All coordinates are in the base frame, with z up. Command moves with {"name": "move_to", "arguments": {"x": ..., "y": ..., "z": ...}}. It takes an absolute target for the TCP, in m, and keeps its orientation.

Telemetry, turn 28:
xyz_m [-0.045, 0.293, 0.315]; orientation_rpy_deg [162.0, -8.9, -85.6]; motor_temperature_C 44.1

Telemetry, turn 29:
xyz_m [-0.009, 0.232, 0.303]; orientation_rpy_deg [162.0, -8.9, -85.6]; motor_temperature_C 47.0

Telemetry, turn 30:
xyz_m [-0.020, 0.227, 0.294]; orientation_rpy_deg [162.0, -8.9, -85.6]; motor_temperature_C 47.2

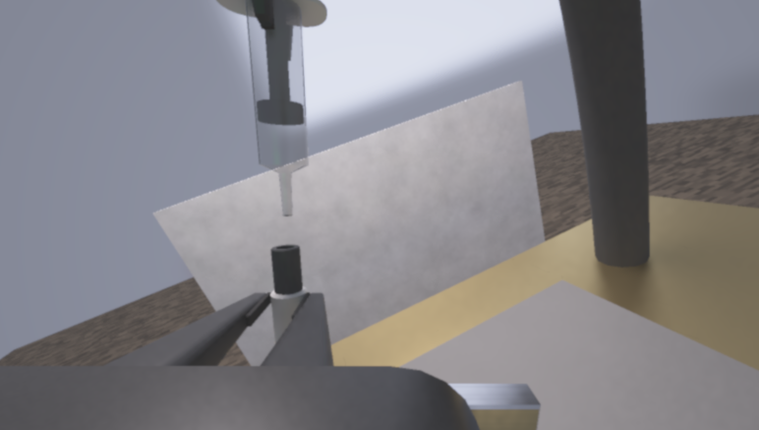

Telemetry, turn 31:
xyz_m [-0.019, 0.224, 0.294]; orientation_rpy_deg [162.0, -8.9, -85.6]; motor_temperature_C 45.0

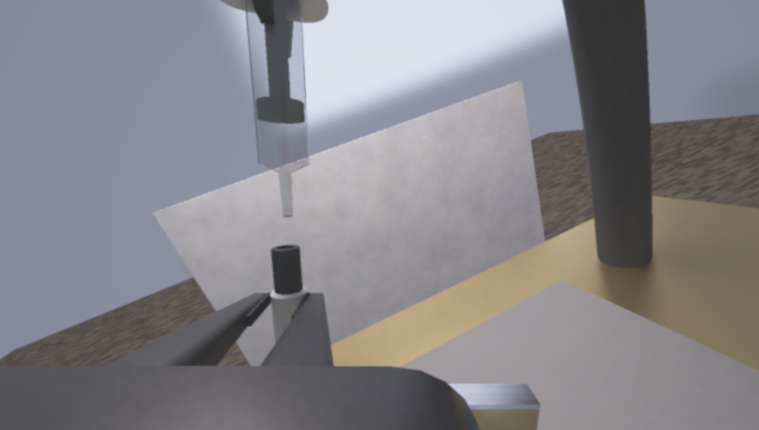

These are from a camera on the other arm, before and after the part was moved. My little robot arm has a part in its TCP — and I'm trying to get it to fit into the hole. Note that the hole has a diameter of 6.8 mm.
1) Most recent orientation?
[162.0, -8.9, -85.6]
